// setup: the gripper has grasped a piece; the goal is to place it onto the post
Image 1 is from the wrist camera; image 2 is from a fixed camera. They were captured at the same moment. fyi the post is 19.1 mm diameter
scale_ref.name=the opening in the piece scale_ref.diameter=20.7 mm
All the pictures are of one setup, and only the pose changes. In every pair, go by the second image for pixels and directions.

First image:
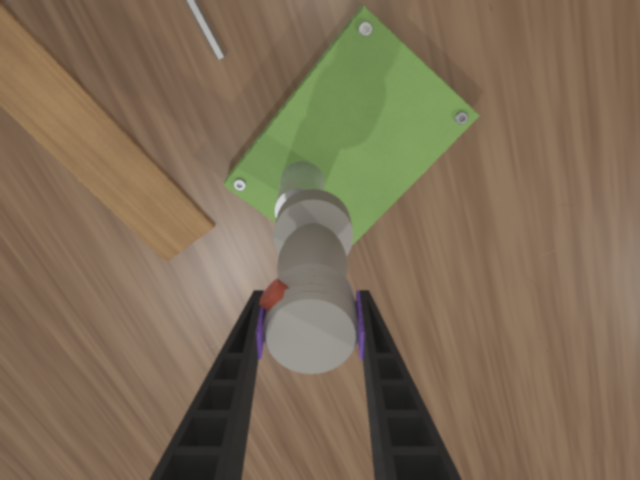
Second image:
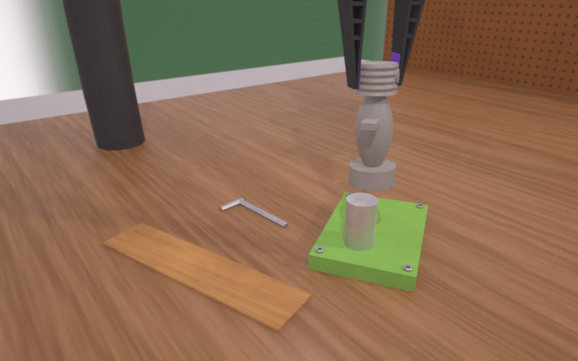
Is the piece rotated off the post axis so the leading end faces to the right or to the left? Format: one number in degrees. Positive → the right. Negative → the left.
2
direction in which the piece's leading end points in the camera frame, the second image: [0.02, 0.94, 0.35]
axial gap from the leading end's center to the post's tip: 10.5 mm

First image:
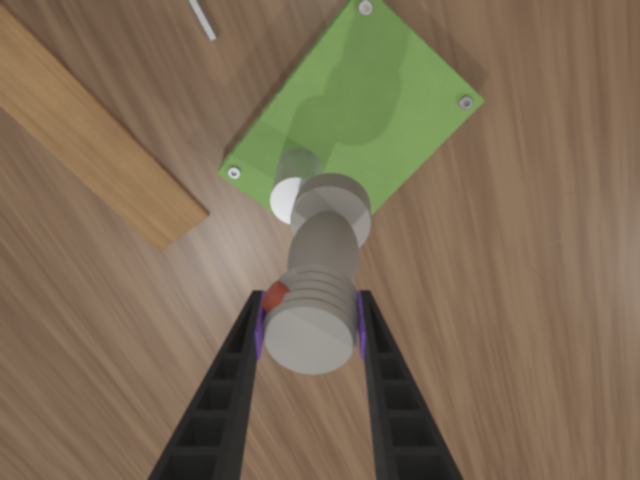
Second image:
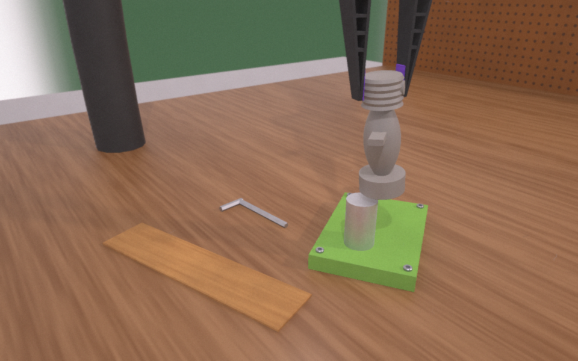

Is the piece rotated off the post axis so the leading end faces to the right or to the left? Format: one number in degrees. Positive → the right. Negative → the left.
5
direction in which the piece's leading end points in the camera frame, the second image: [0.10, 0.89, 0.45]
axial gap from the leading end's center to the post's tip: 5.1 mm
